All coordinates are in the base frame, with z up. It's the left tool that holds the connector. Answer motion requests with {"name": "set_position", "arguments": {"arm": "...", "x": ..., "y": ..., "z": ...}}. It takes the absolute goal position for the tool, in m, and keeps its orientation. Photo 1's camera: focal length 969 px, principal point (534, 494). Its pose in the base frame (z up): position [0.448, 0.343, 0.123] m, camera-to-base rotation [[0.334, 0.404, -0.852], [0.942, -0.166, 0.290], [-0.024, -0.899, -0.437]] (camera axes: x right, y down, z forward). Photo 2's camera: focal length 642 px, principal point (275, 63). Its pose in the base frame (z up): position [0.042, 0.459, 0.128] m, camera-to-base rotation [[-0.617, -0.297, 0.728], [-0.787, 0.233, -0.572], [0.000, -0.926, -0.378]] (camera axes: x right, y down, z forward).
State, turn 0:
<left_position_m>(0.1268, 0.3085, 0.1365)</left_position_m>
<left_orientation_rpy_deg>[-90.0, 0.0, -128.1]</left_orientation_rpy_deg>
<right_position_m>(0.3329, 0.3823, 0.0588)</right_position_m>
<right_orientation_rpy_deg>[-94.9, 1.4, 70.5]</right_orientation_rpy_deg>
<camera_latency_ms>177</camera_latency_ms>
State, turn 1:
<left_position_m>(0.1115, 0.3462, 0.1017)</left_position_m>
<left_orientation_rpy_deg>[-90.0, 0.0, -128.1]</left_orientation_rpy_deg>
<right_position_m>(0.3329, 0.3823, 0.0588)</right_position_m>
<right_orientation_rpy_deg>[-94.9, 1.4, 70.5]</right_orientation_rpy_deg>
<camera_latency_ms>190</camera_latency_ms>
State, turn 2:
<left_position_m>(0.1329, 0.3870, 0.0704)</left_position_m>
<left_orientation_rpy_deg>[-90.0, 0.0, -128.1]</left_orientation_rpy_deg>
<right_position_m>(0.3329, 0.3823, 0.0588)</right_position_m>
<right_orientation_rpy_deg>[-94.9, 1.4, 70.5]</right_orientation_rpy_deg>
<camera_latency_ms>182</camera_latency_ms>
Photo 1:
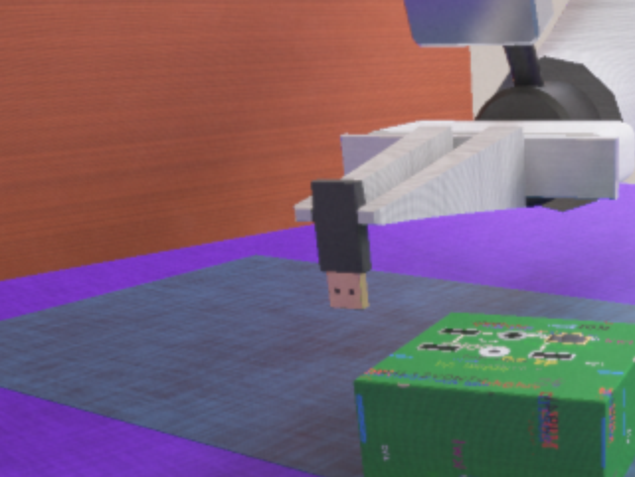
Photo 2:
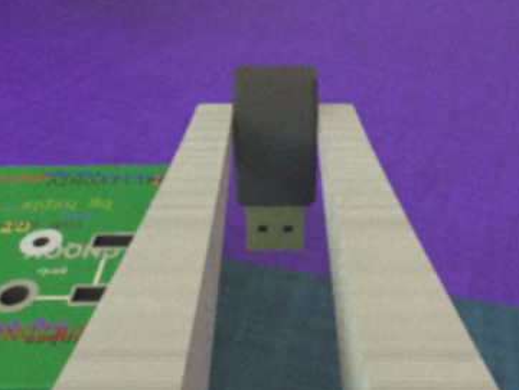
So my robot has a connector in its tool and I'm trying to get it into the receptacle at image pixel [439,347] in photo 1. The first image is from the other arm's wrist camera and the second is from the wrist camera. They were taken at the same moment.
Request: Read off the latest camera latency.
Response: 182 ms
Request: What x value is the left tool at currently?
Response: 0.1329
